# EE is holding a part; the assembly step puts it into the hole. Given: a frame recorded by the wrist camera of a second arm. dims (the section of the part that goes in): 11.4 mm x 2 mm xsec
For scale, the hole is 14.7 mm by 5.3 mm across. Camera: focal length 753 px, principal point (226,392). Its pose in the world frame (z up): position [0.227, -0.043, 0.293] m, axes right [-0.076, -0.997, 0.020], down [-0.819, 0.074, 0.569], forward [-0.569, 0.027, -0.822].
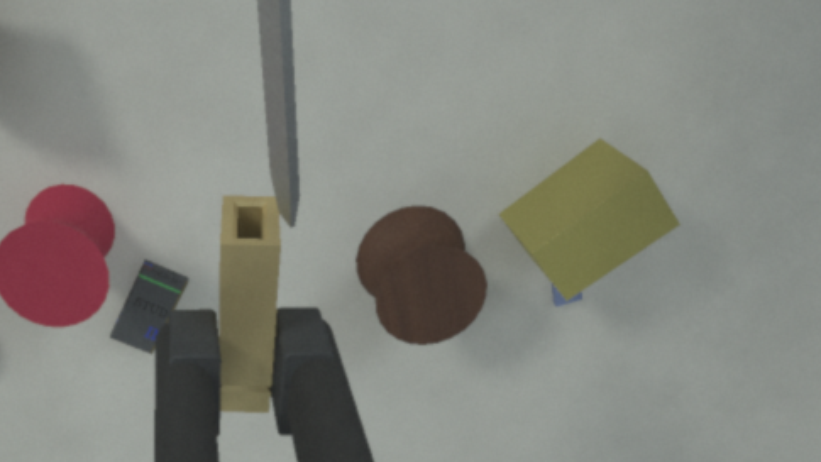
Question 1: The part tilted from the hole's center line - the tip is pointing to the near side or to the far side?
Far side
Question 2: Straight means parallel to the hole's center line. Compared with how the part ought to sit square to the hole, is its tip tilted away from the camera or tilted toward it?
Away from the camera
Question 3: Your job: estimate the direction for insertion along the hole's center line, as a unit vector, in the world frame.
[-0.99, 0.09, -0.10]
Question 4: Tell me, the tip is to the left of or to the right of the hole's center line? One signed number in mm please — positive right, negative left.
7.4
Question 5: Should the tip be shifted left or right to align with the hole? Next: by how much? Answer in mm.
Left, 7.4 mm
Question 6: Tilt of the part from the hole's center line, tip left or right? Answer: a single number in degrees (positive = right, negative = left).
7
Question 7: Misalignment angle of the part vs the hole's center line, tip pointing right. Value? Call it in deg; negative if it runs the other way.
7
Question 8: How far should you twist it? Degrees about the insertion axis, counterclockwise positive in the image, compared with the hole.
-19
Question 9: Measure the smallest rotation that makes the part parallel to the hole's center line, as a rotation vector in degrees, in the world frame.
[1, 4, -7]
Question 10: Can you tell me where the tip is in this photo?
(286,219)
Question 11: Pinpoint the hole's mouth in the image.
(250,219)
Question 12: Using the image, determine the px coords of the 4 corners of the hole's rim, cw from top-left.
(237,202), (262,203), (263,237), (236,236)
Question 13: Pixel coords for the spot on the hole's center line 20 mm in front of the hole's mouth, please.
(254,122)
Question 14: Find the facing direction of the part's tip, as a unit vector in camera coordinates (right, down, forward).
[0.11, 0.71, 0.69]
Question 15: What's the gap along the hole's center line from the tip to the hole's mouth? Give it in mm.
0.3 mm
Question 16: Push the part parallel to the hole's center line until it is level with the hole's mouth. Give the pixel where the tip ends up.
(286,220)
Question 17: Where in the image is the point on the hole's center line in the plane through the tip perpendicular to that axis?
(250,217)
